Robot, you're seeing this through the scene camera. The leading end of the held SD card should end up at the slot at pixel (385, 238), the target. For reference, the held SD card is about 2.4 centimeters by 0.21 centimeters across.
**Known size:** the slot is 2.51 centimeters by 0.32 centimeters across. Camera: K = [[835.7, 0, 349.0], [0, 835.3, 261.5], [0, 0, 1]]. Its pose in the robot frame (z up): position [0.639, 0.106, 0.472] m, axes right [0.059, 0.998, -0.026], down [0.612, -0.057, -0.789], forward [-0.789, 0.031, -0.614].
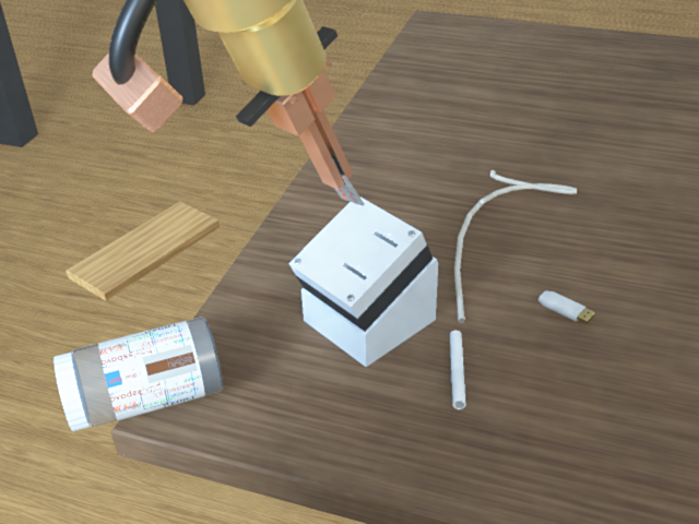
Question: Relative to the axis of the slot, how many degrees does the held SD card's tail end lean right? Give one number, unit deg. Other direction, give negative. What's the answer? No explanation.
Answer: -7
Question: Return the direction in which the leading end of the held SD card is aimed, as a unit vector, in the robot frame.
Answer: [-0.14, 0.43, -0.89]
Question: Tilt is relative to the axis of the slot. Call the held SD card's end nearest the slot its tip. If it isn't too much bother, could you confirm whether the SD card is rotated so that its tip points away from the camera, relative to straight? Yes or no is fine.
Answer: No
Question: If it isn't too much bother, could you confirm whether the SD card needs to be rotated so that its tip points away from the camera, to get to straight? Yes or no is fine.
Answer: Yes
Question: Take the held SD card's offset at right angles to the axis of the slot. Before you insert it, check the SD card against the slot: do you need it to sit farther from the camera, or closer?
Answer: Closer
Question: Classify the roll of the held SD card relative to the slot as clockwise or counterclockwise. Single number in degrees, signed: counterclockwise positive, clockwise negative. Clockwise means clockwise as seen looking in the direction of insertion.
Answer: 5
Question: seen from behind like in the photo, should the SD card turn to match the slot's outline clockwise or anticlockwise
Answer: clockwise
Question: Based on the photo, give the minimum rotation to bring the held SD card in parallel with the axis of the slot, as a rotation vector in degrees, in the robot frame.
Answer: [-8, 5, 4]
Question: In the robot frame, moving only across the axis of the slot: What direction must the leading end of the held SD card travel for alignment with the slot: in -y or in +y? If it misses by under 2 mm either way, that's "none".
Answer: +y
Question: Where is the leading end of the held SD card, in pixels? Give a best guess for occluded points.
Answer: (353, 201)
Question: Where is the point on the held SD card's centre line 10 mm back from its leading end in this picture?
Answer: (347, 192)
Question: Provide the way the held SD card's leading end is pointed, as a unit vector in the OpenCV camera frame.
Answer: [0.44, 0.60, 0.67]
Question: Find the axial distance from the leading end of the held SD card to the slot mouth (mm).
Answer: 36.1
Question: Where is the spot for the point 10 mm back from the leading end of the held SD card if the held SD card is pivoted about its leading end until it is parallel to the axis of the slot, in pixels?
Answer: (349, 193)
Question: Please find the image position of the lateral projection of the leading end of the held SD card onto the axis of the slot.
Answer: (372, 210)
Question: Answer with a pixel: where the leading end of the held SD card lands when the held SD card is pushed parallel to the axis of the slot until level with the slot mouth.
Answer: (367, 230)
